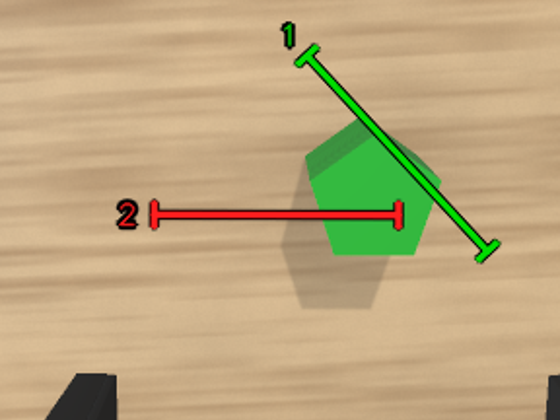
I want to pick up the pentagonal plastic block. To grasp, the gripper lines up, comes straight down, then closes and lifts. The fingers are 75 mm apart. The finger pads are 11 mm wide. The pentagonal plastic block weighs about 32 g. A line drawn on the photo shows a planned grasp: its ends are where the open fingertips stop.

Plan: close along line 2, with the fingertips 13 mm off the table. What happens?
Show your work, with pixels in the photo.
Open fingertips: (154, 214) and (398, 215)
Way in: a finger hits the pentagonal plastic block at (414, 221).
Answer: A finger hits the pentagonal plastic block on the way in.
